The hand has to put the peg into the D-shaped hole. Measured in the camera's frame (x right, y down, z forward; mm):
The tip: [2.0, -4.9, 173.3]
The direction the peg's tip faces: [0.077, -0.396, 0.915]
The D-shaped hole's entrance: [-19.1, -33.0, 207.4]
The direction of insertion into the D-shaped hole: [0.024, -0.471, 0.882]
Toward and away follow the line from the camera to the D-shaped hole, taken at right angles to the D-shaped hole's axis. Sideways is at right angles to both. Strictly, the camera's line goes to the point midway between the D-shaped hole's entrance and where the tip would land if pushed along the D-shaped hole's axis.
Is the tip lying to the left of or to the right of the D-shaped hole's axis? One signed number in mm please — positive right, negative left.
+23.4
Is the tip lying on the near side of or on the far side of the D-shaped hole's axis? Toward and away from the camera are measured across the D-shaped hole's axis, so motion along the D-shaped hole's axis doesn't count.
Far side
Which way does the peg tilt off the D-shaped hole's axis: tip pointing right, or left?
Right
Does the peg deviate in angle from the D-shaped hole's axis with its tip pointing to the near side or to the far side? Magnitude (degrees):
4° to the far side
